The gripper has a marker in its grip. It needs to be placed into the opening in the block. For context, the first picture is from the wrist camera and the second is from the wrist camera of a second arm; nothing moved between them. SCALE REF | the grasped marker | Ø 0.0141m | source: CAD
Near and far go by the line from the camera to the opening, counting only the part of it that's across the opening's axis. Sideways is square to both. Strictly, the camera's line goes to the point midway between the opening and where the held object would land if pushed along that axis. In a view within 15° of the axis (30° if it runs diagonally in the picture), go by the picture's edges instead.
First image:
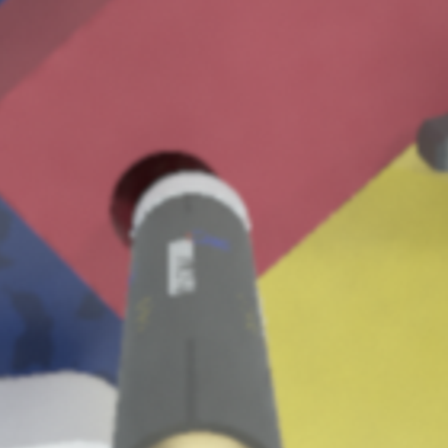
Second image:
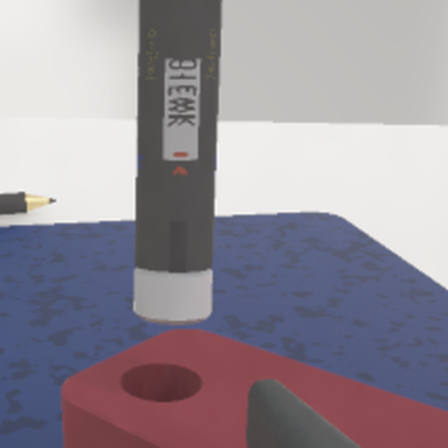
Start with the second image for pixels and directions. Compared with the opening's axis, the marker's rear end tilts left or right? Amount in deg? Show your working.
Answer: Leading end at [171, 316]
50 mm back along its center line: [179, 33]
If it were straight, that would be at [174, 31]
The difference has a component of 5.4 px right
At about 6.08 px/mm, that's 5.4 / 6.08 = 0.9 mm
Its rear end leans asin(0.9 / 50) = 1° that way, so its leading end points left
Answer: Right, 1°
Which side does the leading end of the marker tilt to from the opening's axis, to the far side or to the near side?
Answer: Near side
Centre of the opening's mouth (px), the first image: [168, 207]
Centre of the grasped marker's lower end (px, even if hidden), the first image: [191, 226]
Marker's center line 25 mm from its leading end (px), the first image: [192, 292]
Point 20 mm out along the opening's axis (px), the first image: [192, 258]
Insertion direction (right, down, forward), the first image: [-0.16, -0.34, 0.93]
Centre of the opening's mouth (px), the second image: [161, 381]
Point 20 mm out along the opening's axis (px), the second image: [161, 283]
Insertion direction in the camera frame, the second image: [0.04, 0.94, 0.34]
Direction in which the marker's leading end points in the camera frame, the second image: [0.00, 0.98, 0.19]
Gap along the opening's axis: 13.8 mm
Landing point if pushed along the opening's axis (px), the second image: [171, 383]
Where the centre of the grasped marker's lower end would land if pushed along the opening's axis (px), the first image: [174, 193]
